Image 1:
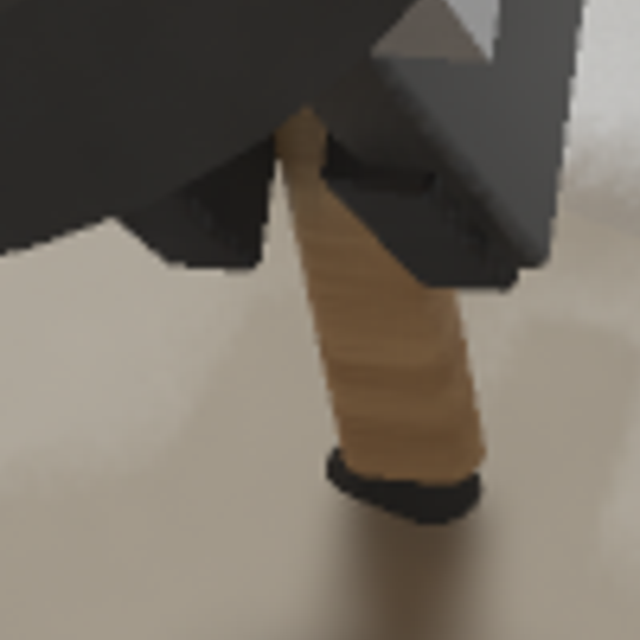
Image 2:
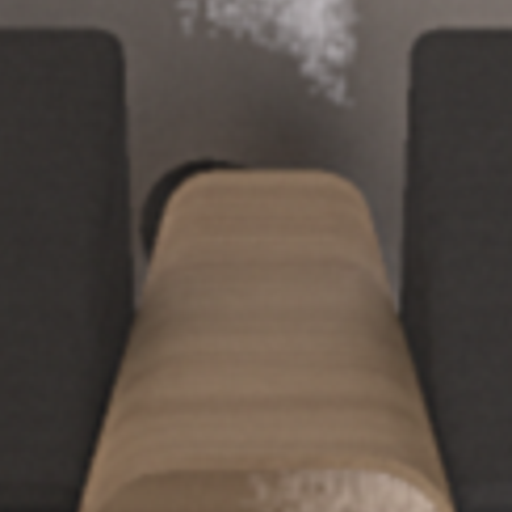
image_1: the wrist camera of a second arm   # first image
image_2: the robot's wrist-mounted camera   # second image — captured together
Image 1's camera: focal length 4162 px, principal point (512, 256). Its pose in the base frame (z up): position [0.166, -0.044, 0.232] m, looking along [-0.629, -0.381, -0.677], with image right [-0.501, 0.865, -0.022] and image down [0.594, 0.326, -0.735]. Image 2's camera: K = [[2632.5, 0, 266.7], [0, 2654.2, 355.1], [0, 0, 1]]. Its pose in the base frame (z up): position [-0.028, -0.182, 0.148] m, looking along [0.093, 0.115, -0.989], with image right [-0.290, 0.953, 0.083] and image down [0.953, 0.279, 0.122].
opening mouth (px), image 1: (403, 477)
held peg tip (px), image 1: (414, 454)
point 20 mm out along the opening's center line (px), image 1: (393, 287)
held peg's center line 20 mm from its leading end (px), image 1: (377, 272)
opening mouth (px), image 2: (253, 241)
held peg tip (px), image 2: (267, 224)
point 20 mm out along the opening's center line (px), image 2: (285, 274)
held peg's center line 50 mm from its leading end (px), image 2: (267, 415)
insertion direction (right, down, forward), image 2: [-0.08, -0.12, 0.99]
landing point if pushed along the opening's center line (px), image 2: (264, 222)
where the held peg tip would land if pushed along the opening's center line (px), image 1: (415, 469)
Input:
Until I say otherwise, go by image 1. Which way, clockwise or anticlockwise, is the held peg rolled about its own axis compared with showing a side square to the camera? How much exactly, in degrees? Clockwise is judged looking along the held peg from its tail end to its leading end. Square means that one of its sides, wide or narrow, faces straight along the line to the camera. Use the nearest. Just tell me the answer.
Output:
clockwise, 22°
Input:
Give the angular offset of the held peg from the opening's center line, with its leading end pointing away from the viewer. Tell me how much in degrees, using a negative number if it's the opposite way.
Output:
2
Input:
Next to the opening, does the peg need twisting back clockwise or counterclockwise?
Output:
clockwise
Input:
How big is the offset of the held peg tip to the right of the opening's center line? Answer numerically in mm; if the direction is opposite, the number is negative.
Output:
1
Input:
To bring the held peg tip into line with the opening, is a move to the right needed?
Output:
no
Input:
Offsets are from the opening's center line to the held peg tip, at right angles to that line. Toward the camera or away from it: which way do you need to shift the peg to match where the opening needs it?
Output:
Toward
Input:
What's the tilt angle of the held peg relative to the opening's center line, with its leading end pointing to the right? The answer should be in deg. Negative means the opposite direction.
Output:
6
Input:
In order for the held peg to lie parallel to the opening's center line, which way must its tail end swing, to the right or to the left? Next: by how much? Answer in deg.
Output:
right, 6°
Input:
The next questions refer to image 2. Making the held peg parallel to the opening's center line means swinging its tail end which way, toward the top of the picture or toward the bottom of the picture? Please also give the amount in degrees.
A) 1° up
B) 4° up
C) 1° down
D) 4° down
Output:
B
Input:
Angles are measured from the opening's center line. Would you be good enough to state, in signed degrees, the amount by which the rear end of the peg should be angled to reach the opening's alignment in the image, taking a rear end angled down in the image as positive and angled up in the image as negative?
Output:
-4°
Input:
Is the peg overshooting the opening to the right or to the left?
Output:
right
